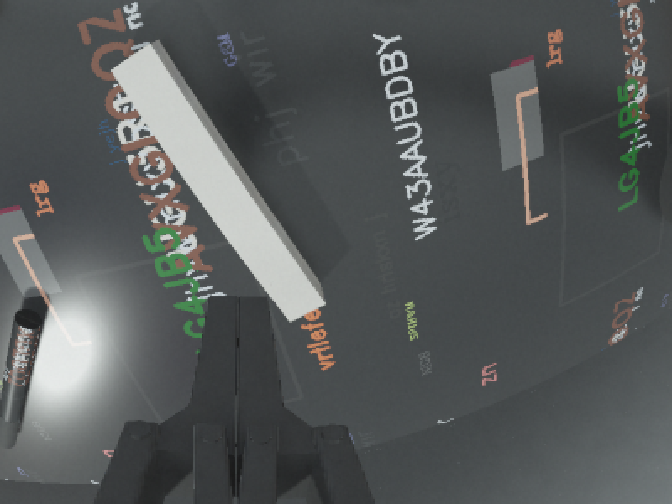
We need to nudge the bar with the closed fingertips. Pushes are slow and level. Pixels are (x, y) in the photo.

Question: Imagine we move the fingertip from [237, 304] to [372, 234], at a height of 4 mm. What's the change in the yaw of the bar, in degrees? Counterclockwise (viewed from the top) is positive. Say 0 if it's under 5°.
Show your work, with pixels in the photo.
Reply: In the photo, it goes mostly right.
The center of mass is at [227, 192]. Projected to the push's height, it's at [227, 187].
The push's line passes below the center of mass.
Pushing right, below the center of mass, turns it counterclockwise.
Answer: 39
